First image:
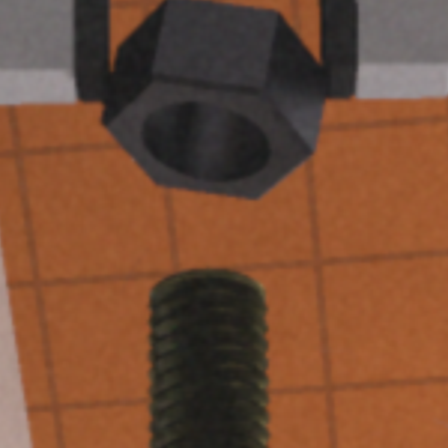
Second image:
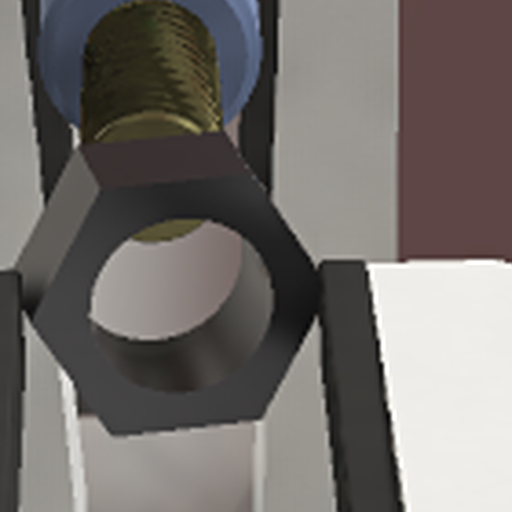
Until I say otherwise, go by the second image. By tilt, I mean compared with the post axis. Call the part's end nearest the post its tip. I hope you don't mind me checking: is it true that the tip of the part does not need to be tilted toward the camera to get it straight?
No
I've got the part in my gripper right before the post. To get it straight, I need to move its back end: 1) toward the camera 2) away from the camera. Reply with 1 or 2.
2
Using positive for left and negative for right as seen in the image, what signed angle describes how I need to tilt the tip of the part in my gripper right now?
-11°
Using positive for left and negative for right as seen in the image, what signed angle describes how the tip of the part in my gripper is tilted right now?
11°
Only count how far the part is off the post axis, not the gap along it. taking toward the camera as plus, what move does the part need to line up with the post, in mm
-1.3 mm
